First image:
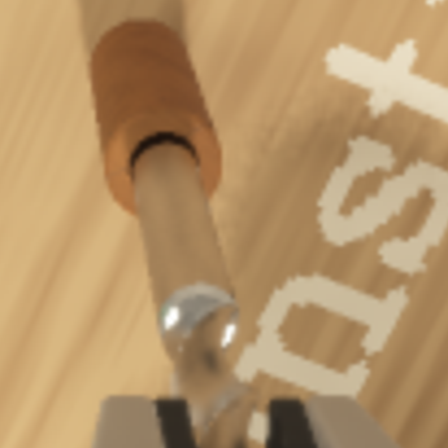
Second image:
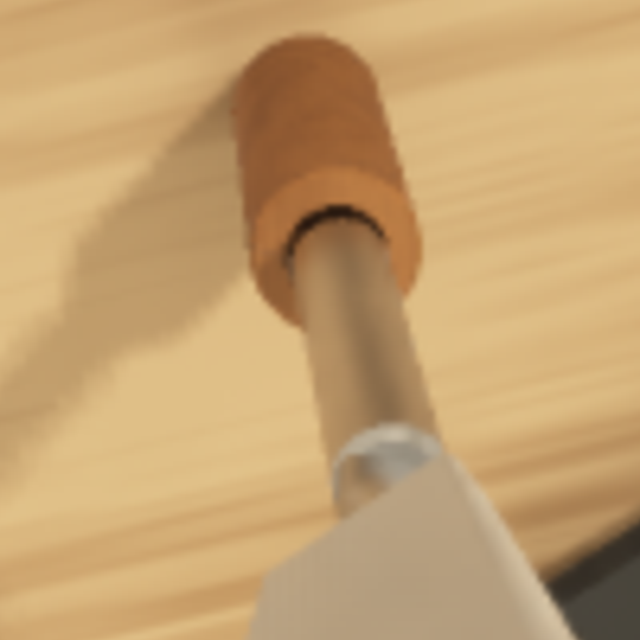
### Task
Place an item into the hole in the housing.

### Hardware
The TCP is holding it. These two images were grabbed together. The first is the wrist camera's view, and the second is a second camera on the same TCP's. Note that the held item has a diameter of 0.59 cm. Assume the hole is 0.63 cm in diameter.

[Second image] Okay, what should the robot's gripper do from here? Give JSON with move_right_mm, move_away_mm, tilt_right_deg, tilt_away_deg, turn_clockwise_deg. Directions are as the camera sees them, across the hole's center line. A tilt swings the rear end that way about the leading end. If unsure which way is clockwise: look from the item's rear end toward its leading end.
{"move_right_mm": -0.1, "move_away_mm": 0.0, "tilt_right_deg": -1, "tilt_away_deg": 0, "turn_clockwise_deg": 0}
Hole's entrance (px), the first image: [163, 166]
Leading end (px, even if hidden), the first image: [165, 174]
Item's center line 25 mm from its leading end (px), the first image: [188, 277]
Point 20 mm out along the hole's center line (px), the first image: [182, 243]
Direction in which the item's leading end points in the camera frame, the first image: [0.00, -0.46, 0.89]
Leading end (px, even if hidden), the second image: [339, 264]
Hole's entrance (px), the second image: [336, 255]
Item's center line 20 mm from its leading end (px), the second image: [367, 381]
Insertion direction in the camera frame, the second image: [0.00, -0.45, 0.89]
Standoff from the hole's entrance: 1.9 mm
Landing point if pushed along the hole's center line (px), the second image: [337, 254]
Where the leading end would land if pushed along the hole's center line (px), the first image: [163, 168]
